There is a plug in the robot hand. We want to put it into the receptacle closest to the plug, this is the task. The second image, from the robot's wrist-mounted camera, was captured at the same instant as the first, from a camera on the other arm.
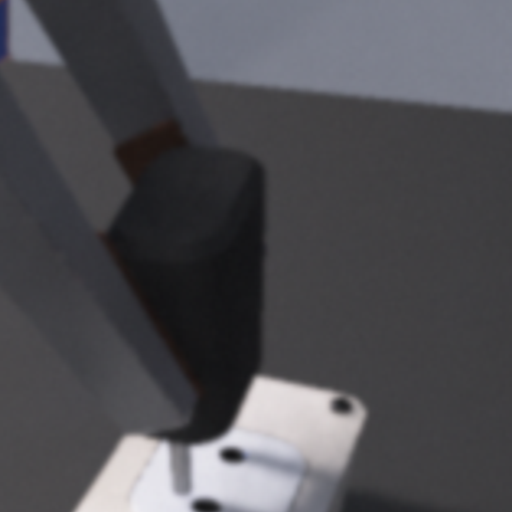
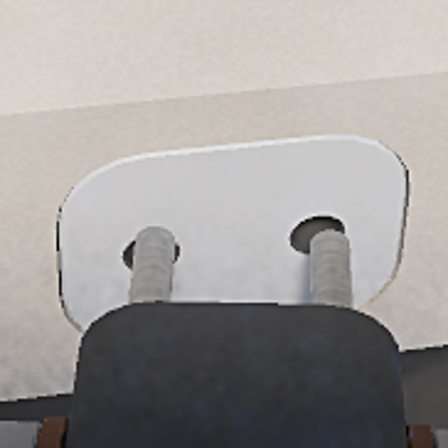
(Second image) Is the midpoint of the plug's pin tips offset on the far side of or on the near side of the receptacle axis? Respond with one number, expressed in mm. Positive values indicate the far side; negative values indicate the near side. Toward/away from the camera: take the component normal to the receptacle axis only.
-5.3

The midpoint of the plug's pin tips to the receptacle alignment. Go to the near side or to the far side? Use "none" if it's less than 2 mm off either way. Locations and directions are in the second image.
Far side

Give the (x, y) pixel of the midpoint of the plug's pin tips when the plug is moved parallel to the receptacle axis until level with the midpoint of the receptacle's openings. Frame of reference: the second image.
x=237, y=211

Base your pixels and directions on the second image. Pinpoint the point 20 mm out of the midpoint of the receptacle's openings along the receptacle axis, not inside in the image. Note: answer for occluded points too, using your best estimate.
x=264, y=396

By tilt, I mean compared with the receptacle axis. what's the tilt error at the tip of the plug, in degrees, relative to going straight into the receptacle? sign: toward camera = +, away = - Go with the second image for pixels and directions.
-6.2°

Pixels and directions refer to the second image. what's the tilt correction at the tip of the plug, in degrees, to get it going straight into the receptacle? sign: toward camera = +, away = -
+6.2°

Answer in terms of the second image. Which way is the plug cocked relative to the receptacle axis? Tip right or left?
Right

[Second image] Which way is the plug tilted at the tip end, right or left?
Right

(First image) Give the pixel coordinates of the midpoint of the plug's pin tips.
x=197, y=458

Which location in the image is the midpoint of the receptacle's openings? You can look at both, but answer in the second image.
x=235, y=244

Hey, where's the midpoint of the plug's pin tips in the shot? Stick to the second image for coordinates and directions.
x=242, y=239

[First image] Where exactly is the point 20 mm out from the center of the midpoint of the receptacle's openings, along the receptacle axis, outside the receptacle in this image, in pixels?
x=231, y=398

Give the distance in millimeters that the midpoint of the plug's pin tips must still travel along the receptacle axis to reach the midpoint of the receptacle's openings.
4.0 mm

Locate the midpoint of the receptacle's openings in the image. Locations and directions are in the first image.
x=219, y=480

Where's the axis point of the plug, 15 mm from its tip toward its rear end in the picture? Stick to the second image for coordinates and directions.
x=239, y=347

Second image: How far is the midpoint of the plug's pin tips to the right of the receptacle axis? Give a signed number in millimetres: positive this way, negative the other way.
0.9

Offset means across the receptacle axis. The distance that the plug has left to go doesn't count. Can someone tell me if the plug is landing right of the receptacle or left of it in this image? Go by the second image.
It's landing right of it.

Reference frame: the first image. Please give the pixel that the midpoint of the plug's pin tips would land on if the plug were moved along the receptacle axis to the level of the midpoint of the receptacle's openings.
x=195, y=473
